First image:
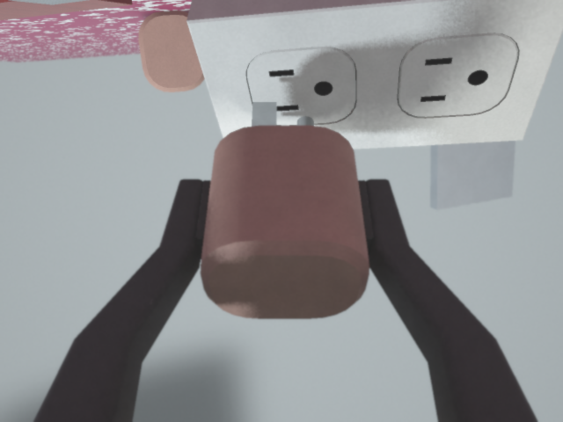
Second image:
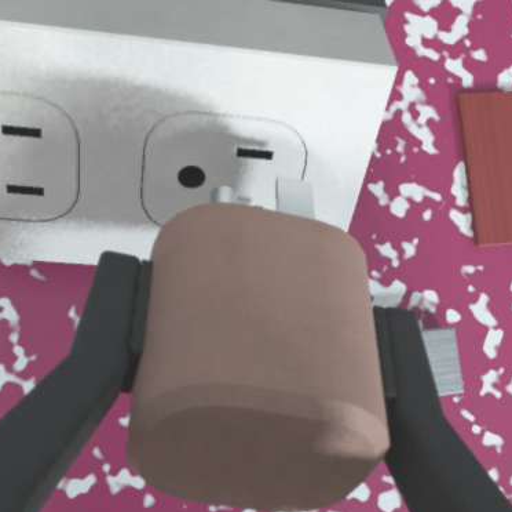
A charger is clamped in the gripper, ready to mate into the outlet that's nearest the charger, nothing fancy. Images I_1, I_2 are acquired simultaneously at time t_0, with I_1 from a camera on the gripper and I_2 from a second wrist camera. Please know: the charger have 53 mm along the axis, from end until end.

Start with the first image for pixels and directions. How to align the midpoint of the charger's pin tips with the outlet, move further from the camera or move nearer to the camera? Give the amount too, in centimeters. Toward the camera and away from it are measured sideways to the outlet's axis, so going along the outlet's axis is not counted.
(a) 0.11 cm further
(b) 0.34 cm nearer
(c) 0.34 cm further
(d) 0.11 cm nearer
b
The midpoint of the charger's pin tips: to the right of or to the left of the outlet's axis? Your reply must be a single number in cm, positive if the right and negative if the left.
-0.47
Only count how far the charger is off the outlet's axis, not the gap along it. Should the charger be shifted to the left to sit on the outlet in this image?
No
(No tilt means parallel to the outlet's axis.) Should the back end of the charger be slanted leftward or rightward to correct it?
It should be slanted leftward.
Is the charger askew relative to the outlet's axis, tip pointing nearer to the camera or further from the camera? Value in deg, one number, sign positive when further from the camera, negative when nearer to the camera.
4
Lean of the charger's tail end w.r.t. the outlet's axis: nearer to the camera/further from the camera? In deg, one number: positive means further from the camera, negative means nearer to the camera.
-4
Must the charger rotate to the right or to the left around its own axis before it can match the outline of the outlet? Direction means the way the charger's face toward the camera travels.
Left
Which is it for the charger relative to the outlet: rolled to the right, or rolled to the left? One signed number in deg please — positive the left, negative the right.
-7
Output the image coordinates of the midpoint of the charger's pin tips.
(284, 121)
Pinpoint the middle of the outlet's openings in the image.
(302, 90)
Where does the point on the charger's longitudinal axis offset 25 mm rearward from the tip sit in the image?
(284, 189)
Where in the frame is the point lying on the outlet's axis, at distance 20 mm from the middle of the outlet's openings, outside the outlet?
(300, 142)
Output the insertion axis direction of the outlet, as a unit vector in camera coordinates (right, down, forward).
[0.04, -0.81, 0.58]
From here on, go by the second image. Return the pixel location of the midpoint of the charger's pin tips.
(255, 201)
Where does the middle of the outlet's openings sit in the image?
(222, 179)
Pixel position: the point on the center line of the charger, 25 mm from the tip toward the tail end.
(255, 307)
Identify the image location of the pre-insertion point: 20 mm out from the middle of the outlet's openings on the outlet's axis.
(226, 250)
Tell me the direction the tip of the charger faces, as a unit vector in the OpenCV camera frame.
[0.00, -0.77, 0.64]
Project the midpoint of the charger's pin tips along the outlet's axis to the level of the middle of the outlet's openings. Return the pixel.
(252, 170)
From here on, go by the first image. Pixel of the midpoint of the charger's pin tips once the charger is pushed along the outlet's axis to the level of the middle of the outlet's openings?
(285, 98)
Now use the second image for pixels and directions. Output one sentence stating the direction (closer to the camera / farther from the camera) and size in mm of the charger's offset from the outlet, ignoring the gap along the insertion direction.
The charger is 1.6 mm closer to the camera.
